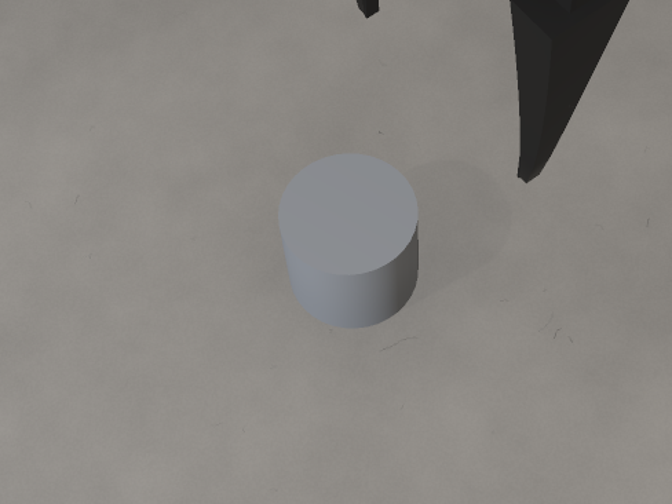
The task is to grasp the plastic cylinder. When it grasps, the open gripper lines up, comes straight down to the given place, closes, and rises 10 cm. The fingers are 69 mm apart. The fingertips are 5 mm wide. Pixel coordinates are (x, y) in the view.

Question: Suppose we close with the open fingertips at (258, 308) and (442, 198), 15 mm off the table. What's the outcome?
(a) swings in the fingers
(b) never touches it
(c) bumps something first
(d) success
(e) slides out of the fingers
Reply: d
